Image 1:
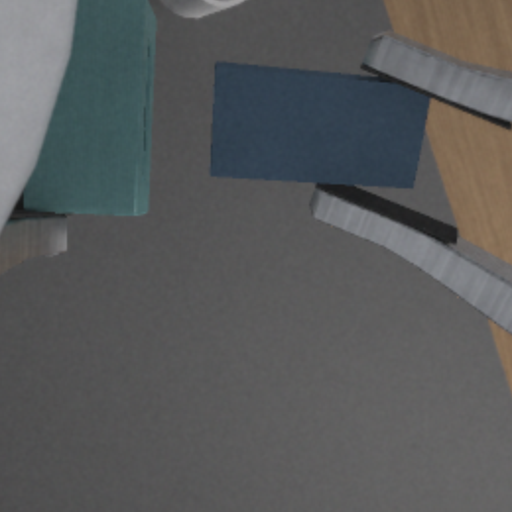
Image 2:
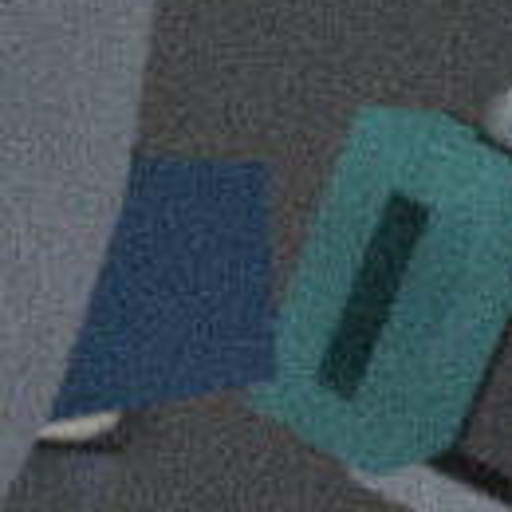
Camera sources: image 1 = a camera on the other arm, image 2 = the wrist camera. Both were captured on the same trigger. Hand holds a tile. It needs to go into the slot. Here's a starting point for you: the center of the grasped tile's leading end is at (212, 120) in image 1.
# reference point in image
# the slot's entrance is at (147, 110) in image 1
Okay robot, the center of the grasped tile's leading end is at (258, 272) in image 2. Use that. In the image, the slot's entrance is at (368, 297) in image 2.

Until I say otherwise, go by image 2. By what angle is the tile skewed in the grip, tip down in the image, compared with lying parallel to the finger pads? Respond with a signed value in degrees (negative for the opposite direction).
-12
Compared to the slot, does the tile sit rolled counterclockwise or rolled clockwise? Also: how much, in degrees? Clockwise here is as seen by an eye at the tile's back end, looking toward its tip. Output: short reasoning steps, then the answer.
Across its tip, its midline runs from (253, 162) to (264, 379)
Matched to the slot, that would run from (295, 174) to (223, 365)
So it's rolled about 26° counterclockwise
So: 26 deg counterclockwise
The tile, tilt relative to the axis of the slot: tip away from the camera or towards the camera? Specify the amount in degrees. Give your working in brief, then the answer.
Tip at (258, 272)
20 mm back along its center line: (132, 282)
If it were straight, that would be at (139, 286)
The difference has a component of 5.8 px away from the camera
At about 9.07 px/mm, that's 5.8 / 9.07 = 0.6 mm
Its back end leans asin(0.6 / 20) = 2° that way, so its tip points towards the camera
So: 2 deg towards
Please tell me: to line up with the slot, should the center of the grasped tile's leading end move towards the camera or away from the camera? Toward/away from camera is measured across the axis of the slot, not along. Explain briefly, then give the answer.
Image 2: tip at (258, 272), slot at (368, 297)
Image 1: tip at (212, 120), slot at (147, 110)
Let g be the gap along the axis, d the offset away from image 2's camera, and s the offset downward in image 2
s ≈ -4.4 mm
In image 2 it looks 10.7 mm out along the axis: 0.49 g + 0.87 d + 0.02 s = 10.7
In image 1 it looks 12.3 mm out along the axis: 0.99 g + 0.1 d - 0.06 s = 12.3
Solving: g = 11.6 mm, d = 5.9 mm
So: towards
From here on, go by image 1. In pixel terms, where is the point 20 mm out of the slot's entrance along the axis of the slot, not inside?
(257, 119)
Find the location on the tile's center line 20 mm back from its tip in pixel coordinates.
(313, 128)
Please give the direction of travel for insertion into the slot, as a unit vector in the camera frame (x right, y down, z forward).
[-0.98, -0.05, -0.19]
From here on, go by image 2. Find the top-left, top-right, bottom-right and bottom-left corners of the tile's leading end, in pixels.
(238, 161), (267, 162), (278, 380), (249, 378)
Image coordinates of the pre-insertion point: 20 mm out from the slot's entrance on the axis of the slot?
(271, 314)
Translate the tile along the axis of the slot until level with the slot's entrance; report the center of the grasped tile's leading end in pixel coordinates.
(315, 265)
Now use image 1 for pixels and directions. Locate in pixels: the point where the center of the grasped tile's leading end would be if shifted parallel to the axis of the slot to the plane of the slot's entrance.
(151, 115)
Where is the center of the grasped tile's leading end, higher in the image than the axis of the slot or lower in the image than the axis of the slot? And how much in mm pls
0.9 mm lower
